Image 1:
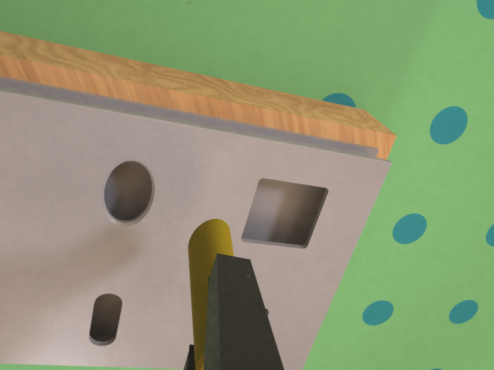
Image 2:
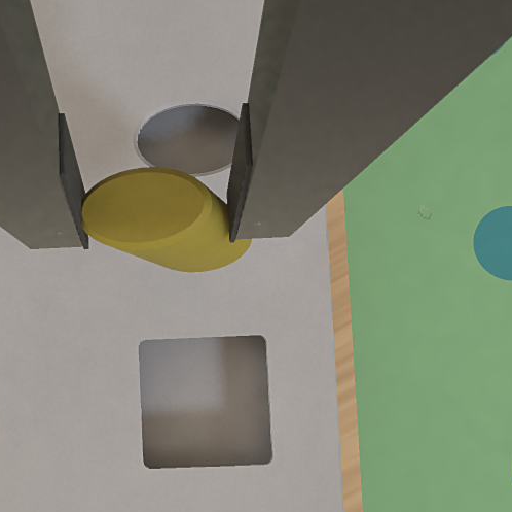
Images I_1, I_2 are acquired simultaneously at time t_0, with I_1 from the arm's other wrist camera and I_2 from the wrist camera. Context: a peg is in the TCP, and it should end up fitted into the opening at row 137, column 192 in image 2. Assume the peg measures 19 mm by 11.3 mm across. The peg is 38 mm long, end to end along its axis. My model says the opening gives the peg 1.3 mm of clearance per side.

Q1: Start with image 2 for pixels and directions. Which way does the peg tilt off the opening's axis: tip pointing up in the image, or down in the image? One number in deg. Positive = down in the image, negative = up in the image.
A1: -1
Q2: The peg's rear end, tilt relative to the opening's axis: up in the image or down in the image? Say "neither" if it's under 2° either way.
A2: neither
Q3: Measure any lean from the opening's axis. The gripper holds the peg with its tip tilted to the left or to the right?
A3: The tip is tilted to the right.
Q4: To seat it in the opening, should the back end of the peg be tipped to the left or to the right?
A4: right
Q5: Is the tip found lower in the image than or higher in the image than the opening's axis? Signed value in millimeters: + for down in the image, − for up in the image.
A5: +22.9
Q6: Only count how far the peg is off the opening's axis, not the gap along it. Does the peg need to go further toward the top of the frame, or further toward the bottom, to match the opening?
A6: Further toward the top
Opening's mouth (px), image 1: (128, 194)
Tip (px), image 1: (208, 239)
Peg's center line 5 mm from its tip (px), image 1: (210, 253)
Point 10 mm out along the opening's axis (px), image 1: (127, 211)
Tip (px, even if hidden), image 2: (198, 240)
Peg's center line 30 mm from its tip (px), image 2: (156, 215)
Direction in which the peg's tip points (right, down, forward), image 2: [0.30, 0.05, 0.95]
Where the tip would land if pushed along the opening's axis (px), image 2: (195, 254)
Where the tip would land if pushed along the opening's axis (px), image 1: (201, 205)
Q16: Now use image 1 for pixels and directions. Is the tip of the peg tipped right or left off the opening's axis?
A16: Right
